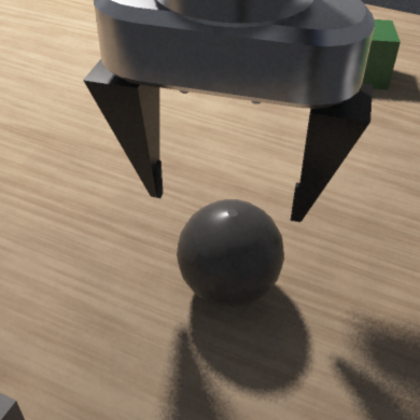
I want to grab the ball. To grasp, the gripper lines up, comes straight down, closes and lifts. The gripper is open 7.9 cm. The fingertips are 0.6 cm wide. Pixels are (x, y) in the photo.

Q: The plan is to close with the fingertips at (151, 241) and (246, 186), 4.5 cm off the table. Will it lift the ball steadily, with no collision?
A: No
